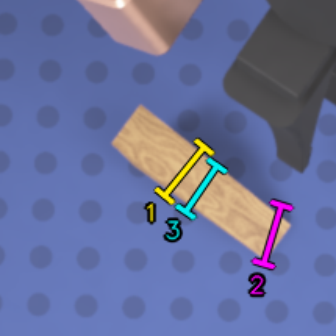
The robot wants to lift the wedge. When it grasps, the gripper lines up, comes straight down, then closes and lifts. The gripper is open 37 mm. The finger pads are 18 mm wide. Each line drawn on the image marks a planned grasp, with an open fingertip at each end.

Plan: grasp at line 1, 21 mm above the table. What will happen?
It's held firmly, and lifts cleanly.
